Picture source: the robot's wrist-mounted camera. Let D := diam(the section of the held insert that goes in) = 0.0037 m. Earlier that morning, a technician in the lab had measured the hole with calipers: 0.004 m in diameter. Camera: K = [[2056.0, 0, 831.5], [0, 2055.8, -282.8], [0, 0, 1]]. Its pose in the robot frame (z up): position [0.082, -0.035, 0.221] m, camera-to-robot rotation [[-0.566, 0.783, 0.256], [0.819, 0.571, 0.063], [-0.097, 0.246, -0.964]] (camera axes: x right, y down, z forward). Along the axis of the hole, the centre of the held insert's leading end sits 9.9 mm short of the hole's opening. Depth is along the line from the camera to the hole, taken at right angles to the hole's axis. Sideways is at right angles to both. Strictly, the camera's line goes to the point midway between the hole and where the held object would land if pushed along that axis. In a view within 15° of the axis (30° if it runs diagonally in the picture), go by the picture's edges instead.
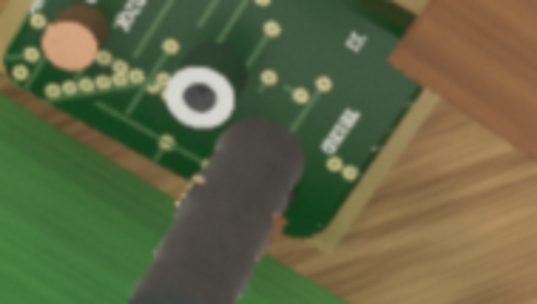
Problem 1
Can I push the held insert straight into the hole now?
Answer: Not yet. Move the held insert 8.8 mm left and 6.1 mm farther from the camera. Then push it straight in.
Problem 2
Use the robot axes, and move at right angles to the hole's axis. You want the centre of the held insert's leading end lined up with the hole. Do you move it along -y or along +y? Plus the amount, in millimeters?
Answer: -y, 8.1 mm
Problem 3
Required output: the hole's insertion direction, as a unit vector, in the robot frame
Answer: [0.00, -0.13, -0.99]
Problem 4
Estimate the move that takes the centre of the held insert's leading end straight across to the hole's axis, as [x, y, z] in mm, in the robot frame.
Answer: [6.9, -8.1, 1.1]
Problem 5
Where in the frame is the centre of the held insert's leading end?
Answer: (272, 133)
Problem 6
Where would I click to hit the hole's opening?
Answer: (199, 97)
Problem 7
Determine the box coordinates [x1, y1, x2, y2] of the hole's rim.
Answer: [182, 81, 217, 113]
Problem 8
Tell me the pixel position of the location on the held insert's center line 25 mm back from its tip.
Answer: (206, 259)
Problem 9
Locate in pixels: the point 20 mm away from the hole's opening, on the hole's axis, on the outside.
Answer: (145, 193)
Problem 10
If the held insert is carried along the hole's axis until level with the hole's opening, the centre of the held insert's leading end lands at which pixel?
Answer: (294, 88)
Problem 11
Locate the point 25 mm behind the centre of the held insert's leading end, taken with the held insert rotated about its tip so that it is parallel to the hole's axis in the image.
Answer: (208, 266)
